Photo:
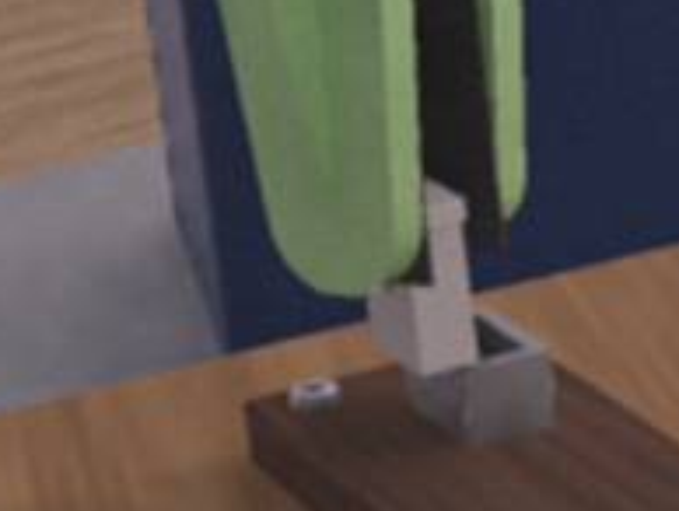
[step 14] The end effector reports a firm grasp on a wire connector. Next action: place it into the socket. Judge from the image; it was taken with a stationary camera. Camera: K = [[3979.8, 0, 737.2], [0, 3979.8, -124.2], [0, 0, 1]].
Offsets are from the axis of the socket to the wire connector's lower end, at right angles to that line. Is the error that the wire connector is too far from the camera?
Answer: No
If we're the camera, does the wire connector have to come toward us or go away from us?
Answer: away from us
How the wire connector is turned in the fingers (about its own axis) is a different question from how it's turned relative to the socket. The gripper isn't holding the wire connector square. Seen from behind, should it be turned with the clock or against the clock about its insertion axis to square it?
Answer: It should be turned against the clock.
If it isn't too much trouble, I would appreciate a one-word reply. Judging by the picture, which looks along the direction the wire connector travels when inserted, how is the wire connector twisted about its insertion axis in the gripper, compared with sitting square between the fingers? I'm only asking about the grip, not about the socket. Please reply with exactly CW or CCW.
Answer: CW
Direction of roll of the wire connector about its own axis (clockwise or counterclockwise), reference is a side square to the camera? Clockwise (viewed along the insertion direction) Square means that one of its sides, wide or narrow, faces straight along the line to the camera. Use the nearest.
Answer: counterclockwise
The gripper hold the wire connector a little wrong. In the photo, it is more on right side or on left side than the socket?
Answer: Left side
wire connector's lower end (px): (425, 354)
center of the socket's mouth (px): (473, 338)
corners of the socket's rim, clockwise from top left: (421, 329), (478, 314), (527, 348), (469, 363)
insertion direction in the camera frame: [0.10, 0.97, 0.22]
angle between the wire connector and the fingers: 0.3 deg
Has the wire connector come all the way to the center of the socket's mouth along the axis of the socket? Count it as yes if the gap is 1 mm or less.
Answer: yes
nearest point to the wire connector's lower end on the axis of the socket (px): (473, 336)
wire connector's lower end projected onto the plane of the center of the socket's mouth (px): (425, 356)
